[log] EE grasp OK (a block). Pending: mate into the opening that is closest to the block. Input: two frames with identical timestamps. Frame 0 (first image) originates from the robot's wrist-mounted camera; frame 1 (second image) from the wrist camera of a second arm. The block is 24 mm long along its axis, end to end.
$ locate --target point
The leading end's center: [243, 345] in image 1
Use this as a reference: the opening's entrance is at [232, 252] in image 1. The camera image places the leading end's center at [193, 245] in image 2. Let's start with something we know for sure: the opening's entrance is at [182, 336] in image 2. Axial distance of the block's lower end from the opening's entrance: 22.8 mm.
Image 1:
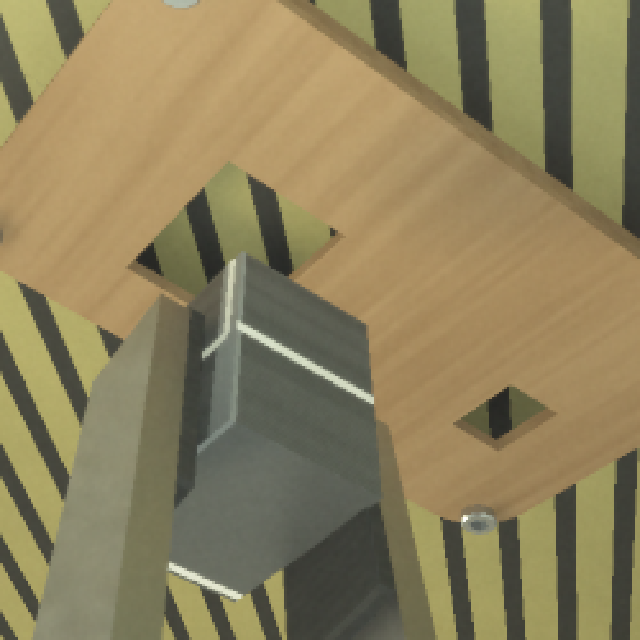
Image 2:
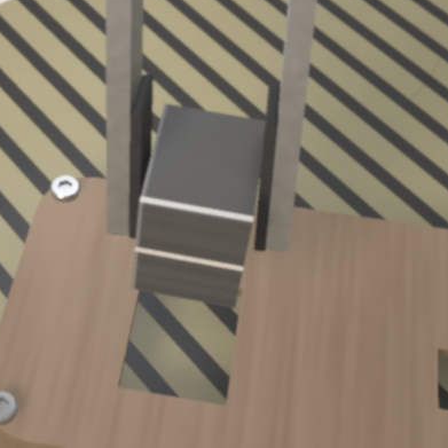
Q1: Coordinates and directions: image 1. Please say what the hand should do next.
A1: Tilt the block's back end 3.2 degrees to the left, pivoting on its leading end. Move the block 3.4 mm to the left and 5.7 mm away from the viewer. Then push it straight in.
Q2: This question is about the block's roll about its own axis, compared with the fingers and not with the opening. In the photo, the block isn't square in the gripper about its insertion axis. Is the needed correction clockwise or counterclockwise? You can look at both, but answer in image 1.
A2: Counterclockwise
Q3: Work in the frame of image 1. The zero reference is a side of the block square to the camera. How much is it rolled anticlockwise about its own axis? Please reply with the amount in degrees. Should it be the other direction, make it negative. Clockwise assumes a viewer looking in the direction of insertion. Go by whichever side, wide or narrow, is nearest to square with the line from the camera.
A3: -34.3
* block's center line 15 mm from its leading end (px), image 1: [237, 443]
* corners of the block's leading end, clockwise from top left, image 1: [125, 364], [242, 250], [366, 324], [244, 426]
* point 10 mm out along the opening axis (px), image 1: [225, 299]
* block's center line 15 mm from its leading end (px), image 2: [201, 195]
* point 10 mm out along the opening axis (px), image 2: [184, 309]
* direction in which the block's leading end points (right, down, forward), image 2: [-0.07, 0.70, 0.71]
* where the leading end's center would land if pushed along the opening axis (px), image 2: [187, 310]
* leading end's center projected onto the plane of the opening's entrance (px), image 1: [258, 228]
